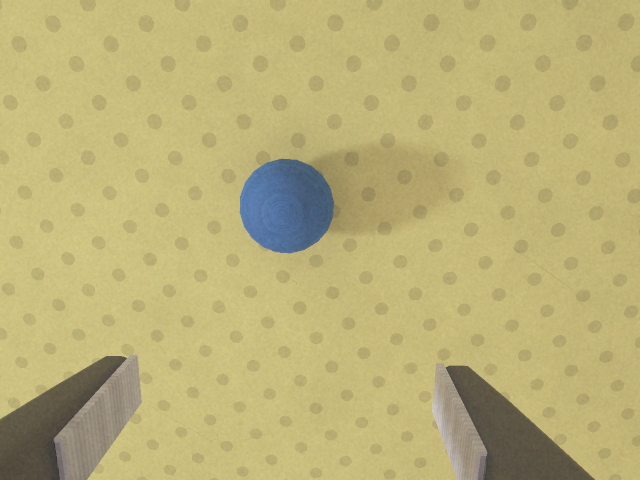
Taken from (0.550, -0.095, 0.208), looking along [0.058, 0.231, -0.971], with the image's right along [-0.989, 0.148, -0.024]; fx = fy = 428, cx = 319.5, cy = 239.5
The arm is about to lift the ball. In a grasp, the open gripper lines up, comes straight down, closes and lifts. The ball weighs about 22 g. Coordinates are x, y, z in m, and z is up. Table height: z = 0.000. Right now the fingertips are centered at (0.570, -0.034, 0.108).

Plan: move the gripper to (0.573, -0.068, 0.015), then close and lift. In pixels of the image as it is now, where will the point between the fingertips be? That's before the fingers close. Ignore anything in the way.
(287, 203)

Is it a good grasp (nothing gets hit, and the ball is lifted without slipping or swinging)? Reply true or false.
true

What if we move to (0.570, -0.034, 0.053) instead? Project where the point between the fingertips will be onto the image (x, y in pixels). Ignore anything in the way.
(300, 302)

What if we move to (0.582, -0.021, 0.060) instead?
(273, 345)

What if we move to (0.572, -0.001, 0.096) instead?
(301, 457)

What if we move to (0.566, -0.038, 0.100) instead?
(300, 354)

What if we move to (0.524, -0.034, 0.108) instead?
(464, 360)

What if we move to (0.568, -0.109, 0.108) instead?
(239, 82)

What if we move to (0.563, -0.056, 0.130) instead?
(290, 342)

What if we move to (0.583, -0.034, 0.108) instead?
(237, 388)
